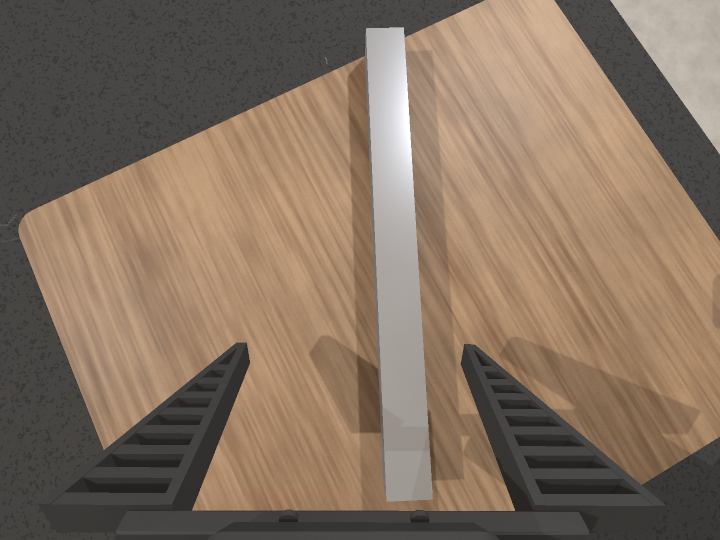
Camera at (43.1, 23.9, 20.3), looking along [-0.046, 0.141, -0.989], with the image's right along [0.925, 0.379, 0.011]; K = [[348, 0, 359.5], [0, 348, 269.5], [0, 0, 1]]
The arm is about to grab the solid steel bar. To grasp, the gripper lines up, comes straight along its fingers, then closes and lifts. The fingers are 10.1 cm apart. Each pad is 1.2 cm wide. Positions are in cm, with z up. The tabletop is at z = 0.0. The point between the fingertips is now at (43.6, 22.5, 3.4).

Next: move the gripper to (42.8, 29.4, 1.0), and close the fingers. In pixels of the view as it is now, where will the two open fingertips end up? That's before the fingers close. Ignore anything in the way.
(298, 228) and (476, 230)

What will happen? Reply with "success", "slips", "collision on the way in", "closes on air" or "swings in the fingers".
success

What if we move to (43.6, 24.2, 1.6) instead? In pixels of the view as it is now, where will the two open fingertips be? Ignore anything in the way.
(272, 319) and (462, 321)

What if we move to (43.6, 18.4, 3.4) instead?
(210, 438) and (431, 439)

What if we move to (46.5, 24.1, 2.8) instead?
(318, 343) and (523, 344)
